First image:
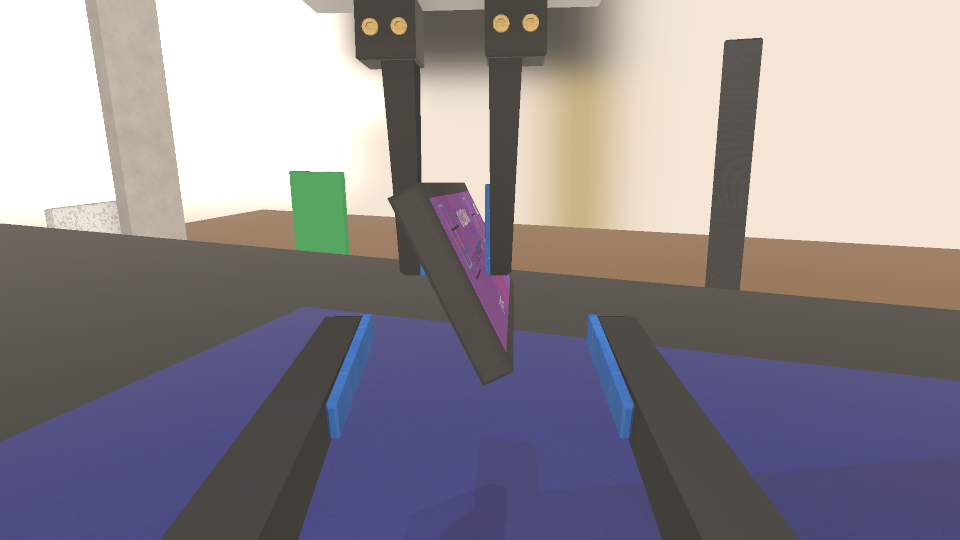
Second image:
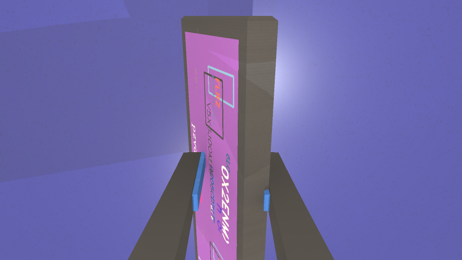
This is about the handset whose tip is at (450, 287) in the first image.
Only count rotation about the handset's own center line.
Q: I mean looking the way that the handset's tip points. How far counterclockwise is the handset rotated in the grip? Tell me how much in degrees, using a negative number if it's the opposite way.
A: -25.9
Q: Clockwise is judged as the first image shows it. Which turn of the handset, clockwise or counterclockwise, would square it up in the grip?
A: Clockwise
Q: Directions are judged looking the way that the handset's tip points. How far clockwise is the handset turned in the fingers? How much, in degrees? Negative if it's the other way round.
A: 25.9
